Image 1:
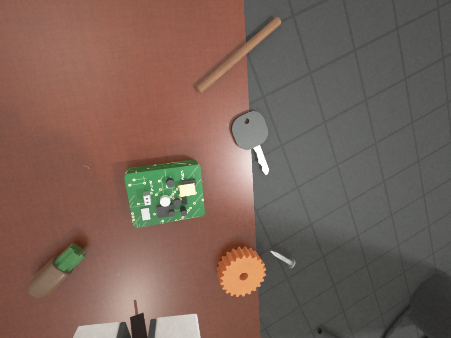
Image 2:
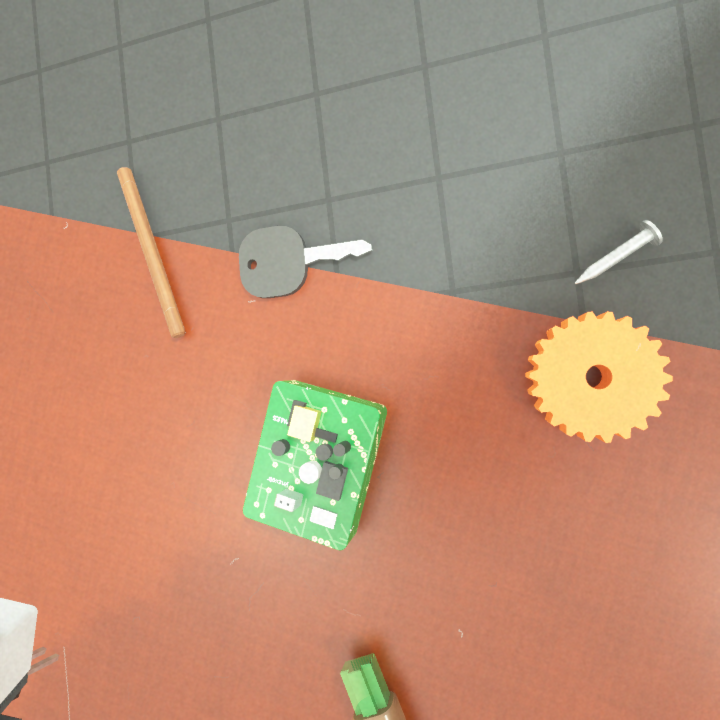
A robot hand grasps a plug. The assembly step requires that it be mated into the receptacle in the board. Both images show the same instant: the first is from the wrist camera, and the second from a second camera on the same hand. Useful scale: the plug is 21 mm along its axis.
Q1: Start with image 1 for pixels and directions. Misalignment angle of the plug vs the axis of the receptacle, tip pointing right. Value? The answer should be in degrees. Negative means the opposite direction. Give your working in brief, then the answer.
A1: Tip at (135, 304)
10 mm back along its center line: (139, 330)
If it were straight, that would be at (133, 333)
The difference has a component of 6.0 px right
At about 3.96 px/mm, that's 6.0 / 3.96 = 1.5 mm
Its tail end leans asin(1.5 / 10) = 9° that way, so its tip points left
Final answer: -9
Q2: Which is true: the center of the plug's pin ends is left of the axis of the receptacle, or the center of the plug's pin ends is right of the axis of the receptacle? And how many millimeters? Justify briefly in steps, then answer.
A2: Tip at (135, 304), receptacle at (147, 200)
Gap along the axis ≈ 88.5 mm
Pushed straight in, it lands at (145, 196)
Its miss has a component of 2.3 px left
Scale that way ≈ 1.65 px/mm
Offset = 2.3 / 1.65 = 1.4 mm
Final answer: Left, 1.4 mm
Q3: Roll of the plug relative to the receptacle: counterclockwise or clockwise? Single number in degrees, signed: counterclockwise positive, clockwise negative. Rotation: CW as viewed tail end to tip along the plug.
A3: -2
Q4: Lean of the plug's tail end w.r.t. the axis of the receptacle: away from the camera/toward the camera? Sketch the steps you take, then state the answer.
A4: Tip at (135, 304)
10 mm back along its center line: (139, 330)
If it were straight, that would be at (133, 333)
The difference has a component of 1.5 px toward the camera
At about 3.03 px/mm, that's 1.5 / 3.03 = 0.5 mm
Its tail end leans asin(0.5 / 10) = 3° that way, so its tip points away from the camera
Final answer: Toward
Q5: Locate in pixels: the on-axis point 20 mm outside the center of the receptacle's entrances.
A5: (146, 214)
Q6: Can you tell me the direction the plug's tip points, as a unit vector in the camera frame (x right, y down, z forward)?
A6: [-0.40, -0.23, 0.89]
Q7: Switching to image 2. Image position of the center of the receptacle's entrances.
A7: (284, 503)
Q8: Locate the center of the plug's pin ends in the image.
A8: (50, 653)
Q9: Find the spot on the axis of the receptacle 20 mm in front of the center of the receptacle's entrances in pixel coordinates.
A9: (258, 521)
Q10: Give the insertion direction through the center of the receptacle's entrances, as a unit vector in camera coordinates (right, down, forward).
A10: [0.23, 0.02, 0.97]
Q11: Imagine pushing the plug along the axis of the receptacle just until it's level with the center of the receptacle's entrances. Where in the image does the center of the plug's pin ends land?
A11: (275, 503)
